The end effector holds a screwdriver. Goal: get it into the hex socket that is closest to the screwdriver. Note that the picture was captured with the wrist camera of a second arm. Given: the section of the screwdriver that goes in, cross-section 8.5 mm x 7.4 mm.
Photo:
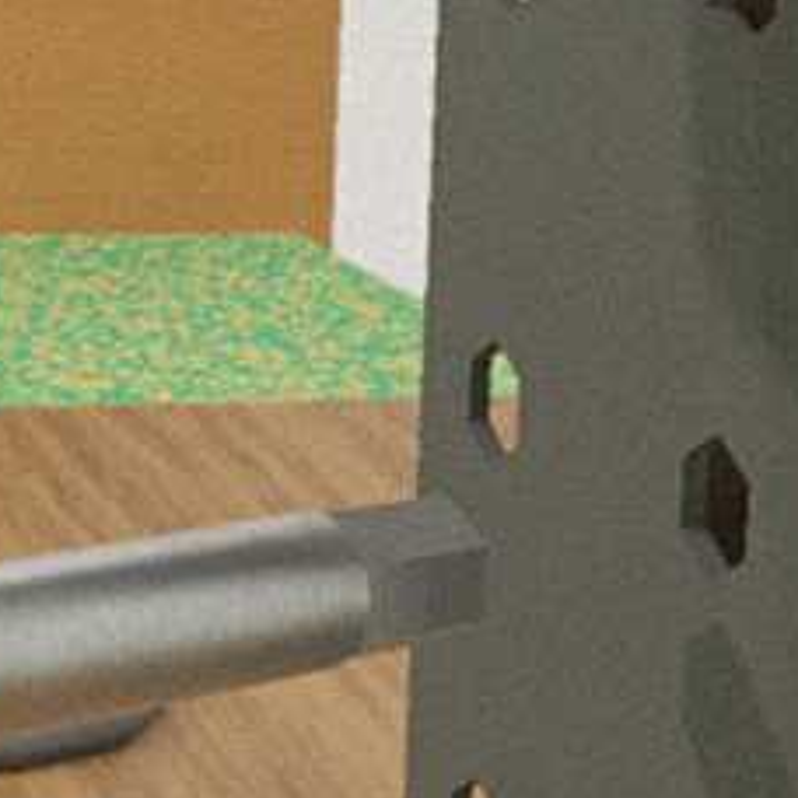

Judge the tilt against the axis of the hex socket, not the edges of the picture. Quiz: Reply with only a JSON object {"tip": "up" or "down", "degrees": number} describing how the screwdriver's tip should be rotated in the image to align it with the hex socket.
{"tip": "down", "degrees": 4.1}
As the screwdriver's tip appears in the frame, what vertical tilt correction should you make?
Tip tilted down
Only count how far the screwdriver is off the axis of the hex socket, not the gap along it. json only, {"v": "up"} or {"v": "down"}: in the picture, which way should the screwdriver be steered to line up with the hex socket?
{"v": "up"}
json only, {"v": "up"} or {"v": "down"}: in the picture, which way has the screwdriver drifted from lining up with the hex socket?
{"v": "down"}
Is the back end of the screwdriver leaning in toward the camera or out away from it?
toward
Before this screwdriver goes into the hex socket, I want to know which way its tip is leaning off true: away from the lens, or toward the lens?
Away from the lens
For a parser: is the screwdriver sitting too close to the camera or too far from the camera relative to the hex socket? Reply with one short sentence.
It is too far from the camera.
